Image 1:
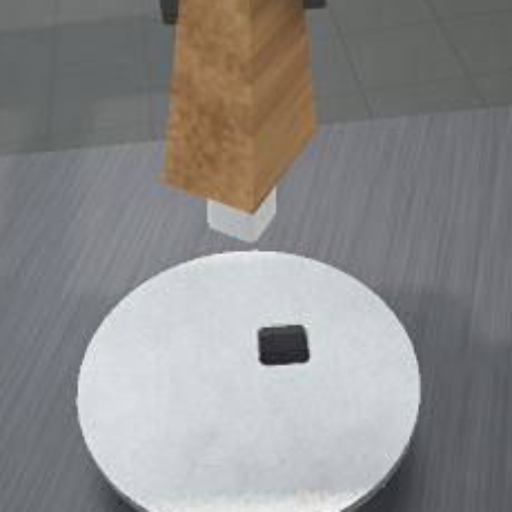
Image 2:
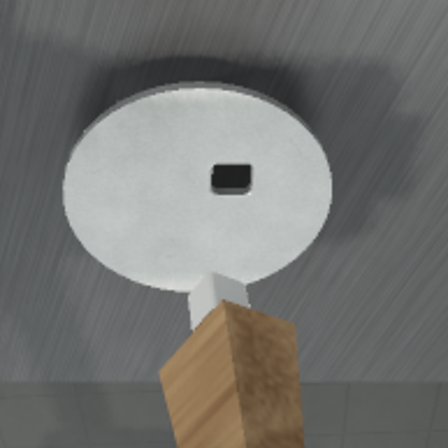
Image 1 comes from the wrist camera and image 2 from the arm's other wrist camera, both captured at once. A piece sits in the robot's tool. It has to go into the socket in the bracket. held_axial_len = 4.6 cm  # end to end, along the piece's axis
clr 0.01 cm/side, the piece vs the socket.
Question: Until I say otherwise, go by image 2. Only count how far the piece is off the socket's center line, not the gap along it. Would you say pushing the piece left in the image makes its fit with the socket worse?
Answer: Yes

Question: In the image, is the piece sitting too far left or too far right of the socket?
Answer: Left

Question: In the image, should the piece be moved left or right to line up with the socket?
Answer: Right

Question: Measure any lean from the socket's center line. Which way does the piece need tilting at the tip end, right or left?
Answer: Right

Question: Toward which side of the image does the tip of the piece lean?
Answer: Left

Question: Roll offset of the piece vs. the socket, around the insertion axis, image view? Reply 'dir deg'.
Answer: cw 30

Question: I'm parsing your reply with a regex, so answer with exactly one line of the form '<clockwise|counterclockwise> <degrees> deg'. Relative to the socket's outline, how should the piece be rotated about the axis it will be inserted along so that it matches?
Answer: counterclockwise 30 deg

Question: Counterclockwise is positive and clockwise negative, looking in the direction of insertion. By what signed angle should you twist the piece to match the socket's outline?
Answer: +30°
